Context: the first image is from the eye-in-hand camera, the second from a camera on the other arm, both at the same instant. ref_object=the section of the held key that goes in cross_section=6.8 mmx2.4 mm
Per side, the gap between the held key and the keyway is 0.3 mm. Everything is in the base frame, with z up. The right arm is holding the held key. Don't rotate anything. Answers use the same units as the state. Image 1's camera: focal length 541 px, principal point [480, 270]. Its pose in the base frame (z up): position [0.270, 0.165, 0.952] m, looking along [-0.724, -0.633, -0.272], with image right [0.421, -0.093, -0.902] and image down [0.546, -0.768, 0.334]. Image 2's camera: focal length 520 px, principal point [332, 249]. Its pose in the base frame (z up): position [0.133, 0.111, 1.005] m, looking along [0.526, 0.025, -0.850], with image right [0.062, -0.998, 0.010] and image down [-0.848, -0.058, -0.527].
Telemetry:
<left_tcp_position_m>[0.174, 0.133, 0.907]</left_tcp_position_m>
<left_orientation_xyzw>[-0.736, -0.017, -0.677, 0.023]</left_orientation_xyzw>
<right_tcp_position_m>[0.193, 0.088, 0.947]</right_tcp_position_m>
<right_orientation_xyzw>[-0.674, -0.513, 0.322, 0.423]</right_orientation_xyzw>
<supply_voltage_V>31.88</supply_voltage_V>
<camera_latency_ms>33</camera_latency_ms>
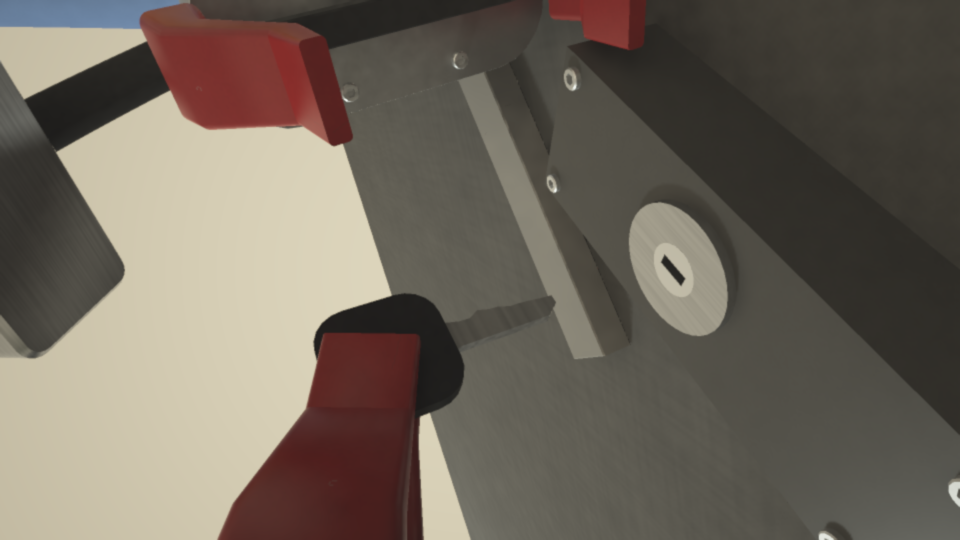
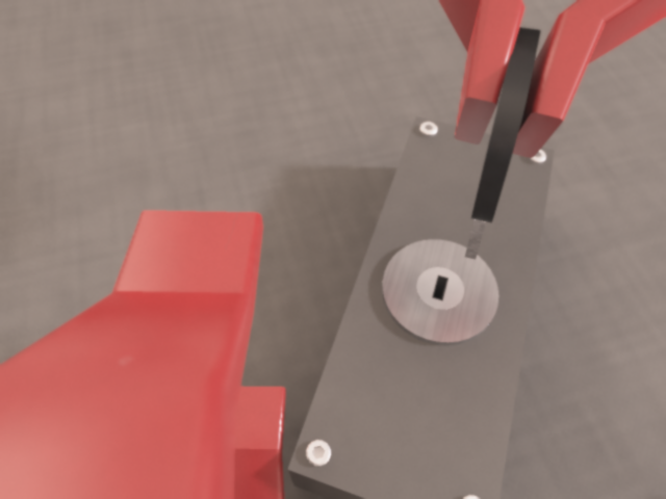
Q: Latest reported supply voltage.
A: 31.88 V
